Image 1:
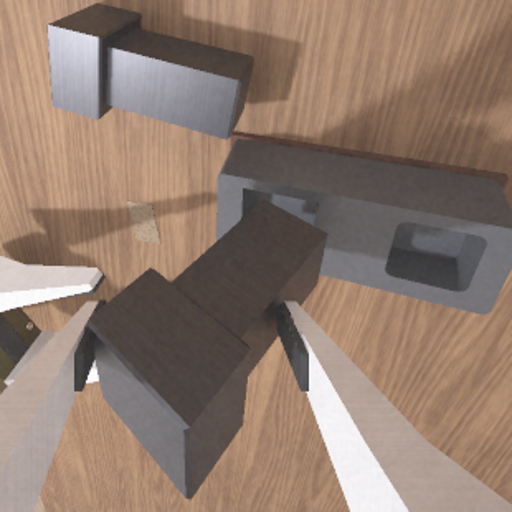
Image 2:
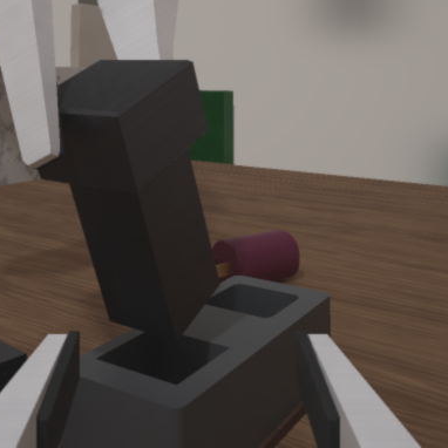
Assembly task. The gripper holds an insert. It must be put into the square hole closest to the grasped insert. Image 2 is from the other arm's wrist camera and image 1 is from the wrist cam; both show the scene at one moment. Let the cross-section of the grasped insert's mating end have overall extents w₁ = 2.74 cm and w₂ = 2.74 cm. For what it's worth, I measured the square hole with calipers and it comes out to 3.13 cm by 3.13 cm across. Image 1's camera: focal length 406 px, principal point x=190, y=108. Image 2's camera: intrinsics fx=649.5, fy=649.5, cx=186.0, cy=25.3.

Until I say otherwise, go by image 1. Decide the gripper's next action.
Tilt the insert's rear end 23.3 degrees right, pivoting on its tip. Shift the insert 7.2 mm left and 4.8 mm to the far side. Then push it straight in.
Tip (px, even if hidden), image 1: x=291, y=239
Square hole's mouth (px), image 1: x=276, y=223
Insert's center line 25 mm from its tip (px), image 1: x=256, y=278
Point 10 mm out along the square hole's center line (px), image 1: x=273, y=239
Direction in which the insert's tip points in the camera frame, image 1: [0.68, -0.36, 0.64]
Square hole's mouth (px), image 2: x=164, y=353
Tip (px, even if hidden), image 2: x=166, y=305
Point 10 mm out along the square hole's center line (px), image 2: x=164, y=321
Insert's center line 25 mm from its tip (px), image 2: x=149, y=242
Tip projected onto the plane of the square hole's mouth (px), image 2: x=166, y=342
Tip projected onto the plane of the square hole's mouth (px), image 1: x=295, y=219
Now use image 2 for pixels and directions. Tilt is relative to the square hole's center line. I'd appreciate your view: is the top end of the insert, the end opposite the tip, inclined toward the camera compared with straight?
Yes
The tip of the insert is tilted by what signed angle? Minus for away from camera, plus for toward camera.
-19.5°
